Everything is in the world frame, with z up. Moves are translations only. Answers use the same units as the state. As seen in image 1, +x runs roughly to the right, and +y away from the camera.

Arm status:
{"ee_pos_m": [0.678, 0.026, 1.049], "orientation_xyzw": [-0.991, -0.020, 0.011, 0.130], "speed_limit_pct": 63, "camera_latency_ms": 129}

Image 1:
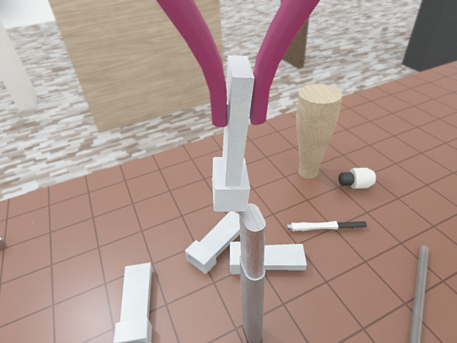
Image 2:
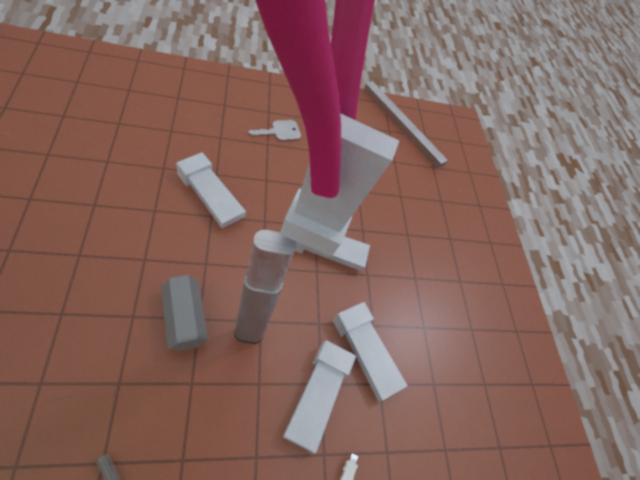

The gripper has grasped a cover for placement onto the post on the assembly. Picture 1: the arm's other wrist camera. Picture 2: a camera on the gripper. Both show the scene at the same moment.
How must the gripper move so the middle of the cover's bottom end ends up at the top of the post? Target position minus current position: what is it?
[0.011, -0.012, -0.004]

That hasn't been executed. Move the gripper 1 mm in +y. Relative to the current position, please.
[0.000, 0.001, 0.000]
